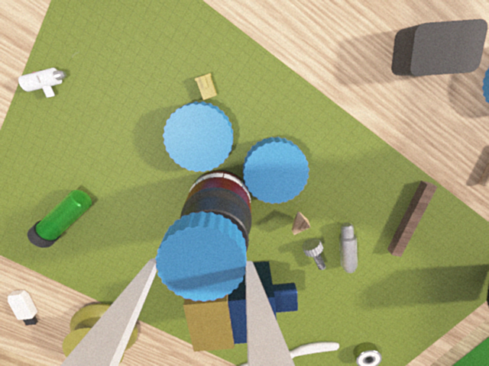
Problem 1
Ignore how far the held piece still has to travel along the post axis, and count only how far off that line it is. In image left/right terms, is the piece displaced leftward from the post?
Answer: Yes

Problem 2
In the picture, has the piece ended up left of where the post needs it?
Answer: Yes
